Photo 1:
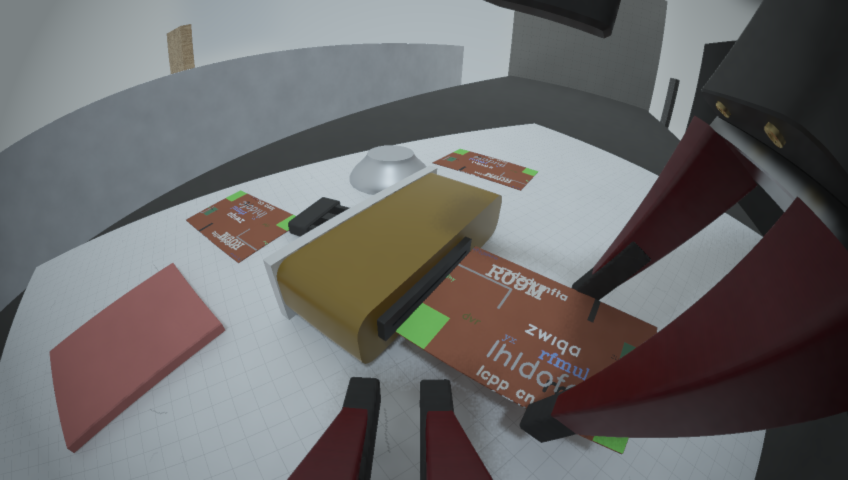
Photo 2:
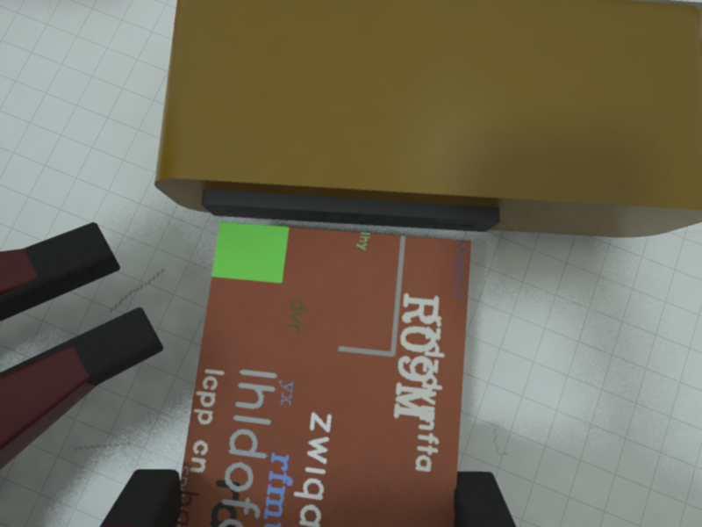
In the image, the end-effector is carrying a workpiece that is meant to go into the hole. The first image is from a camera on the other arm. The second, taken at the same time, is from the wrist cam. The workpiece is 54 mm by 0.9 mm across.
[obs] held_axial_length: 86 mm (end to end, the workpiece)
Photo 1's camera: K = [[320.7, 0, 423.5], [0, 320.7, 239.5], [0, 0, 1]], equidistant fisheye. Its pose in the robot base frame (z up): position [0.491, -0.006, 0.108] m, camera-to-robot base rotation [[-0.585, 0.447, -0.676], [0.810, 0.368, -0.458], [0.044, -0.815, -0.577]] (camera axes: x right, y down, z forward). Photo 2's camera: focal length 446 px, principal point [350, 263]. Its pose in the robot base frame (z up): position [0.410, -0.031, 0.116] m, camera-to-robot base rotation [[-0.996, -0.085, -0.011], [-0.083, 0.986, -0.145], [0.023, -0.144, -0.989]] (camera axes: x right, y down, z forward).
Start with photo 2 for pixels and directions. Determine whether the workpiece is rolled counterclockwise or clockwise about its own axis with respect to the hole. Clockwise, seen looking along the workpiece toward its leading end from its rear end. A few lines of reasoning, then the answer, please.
Across its leading end, its midline runs from [227, 222] to [464, 240]
Matched to the hole, that would run from [222, 218] to [461, 243]
So it's rolled about 7° counterclockwise
Answer: Counterclockwise

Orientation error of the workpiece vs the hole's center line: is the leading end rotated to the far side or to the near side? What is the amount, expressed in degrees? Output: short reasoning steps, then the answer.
If it were straight, the workpiece would be seen about 78° from end-on
It's seen about 77° from end-on
Its rear end leans 78 - 77 = 1° to the near side, so its leading end points to the far side
Answer: Far side, 1°

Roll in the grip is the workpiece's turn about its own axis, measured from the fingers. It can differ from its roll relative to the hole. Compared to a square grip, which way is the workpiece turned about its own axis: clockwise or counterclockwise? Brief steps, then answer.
Across its leading end, its midline runs from [227, 222] to [464, 240]
Square in the fingers, that would run from [222, 218] to [461, 243]
So it's rolled about 7° counterclockwise
Answer: Counterclockwise

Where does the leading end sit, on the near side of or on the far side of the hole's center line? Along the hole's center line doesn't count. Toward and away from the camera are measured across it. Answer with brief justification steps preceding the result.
Photo 2: leading end at [342, 231], hole at [350, 218]
Photo 1: leading end at [440, 284], hole at [434, 284]
Let g be the gap along the axis, d the offset away from photo 2's camera, and s the offset to the right in photo 2
s ≈ -1.7 mm
In photo 2 it looks 2.7 mm out along the axis: 0.97 g + 0.24 d = 2.7
In photo 1 it looks -0.8 mm across the axis (down is positive): 0.68 d - 0.73 s = -0.8
Solving: g = 3.5 mm, d = -3.0 mm
Answer: Near side

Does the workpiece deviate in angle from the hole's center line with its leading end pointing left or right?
Right

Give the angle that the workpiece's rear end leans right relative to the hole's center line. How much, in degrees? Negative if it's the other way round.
-3
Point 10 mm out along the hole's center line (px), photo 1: [455, 294]
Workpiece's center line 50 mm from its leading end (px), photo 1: [557, 343]
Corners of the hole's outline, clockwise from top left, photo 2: [230, 210], [469, 225], [467, 226], [232, 212]
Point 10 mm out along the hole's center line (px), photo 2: [348, 263]
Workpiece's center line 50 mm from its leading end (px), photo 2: [315, 479]
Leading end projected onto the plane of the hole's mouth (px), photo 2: [342, 214]
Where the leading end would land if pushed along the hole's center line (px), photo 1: [432, 280]
